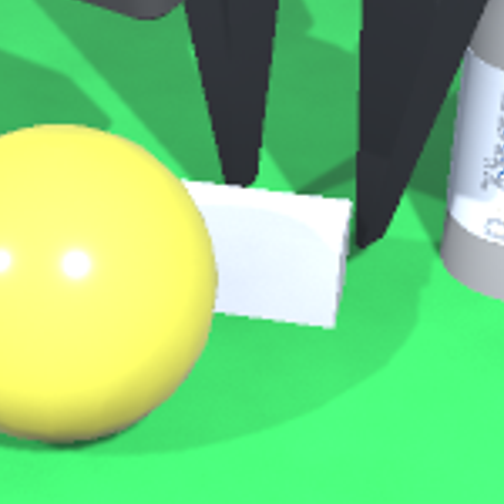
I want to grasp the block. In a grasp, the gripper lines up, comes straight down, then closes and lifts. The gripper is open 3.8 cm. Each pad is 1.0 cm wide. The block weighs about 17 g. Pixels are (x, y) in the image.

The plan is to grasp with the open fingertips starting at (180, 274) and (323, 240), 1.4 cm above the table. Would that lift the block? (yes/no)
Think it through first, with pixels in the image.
Way in: a finger hits the block at (318, 199).
Answer: no
